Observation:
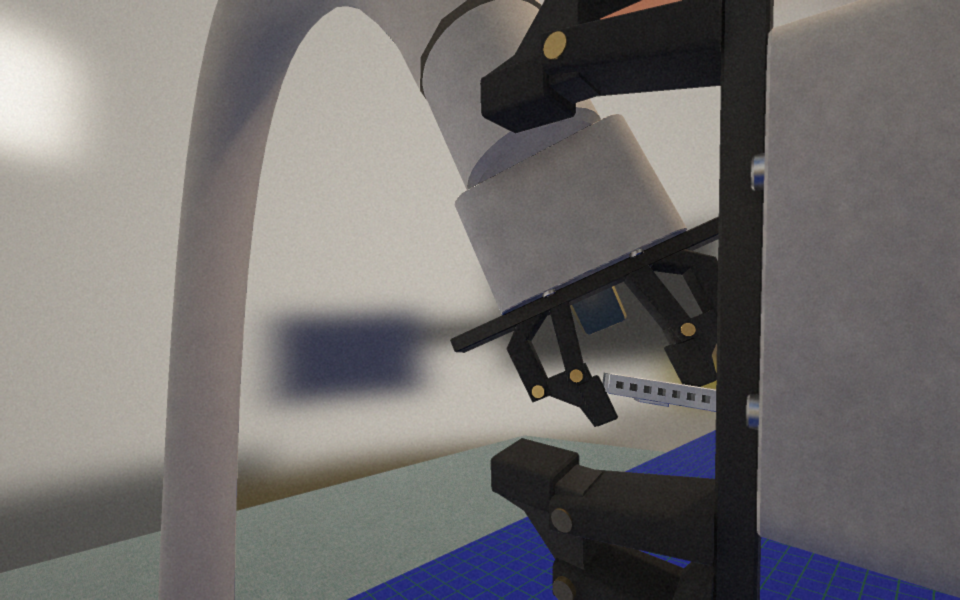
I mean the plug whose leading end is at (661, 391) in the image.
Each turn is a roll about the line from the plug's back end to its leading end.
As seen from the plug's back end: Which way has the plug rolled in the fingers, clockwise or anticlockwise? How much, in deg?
32° anticlockwise

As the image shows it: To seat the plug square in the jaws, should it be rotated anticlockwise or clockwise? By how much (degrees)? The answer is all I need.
32° anticlockwise

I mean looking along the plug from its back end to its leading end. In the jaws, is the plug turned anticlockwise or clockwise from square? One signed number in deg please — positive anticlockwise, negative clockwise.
32
